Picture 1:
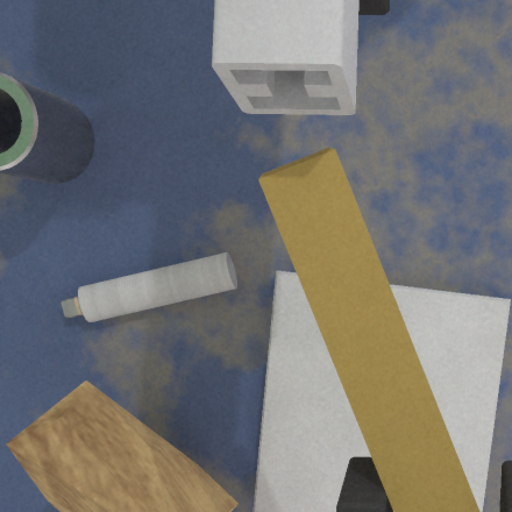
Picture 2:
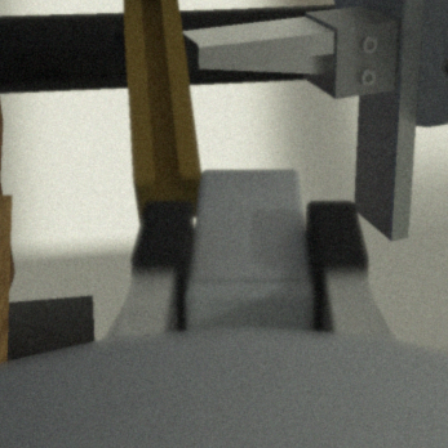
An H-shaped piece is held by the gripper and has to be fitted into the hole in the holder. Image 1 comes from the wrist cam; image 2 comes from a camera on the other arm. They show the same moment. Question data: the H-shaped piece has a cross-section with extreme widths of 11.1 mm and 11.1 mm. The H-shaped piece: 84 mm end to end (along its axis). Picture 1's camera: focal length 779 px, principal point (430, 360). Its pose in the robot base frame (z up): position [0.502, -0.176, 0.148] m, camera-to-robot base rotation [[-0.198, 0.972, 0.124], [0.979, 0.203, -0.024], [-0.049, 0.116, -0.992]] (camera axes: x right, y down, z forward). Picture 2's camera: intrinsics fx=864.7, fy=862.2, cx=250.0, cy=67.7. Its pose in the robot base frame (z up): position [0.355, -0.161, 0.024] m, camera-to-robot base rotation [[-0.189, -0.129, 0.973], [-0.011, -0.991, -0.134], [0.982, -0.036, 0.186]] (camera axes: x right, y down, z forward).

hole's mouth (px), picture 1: (288, 90)
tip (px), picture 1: (300, 167)
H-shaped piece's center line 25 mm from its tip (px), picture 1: (366, 332)
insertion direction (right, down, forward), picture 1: [0.02, -1.00, 0.07]
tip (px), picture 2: (170, 201)
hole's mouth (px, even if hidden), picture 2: (250, 213)
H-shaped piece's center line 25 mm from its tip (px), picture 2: (160, 99)
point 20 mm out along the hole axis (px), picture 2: (250, 160)
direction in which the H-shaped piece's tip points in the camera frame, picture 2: [0.14, 0.65, -0.75]
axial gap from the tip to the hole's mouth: 5.4 mm
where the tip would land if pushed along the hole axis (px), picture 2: (167, 217)
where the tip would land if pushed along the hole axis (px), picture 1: (301, 129)
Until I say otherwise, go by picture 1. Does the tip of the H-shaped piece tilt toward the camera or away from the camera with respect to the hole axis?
toward
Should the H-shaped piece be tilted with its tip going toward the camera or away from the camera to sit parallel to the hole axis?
away
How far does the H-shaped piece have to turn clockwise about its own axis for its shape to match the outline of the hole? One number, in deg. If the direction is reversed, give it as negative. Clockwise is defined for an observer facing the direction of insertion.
-2.2
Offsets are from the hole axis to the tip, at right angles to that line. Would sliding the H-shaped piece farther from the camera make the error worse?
Yes
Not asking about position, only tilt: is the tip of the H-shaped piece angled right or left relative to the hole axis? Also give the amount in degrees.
24.1 degrees left
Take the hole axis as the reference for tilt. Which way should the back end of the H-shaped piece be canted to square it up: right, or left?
It should be canted left.
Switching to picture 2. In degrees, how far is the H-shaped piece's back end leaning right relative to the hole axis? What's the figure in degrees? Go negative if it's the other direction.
-10.4
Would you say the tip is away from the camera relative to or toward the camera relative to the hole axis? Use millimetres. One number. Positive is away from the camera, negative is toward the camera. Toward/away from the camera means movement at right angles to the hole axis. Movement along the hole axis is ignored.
2.2
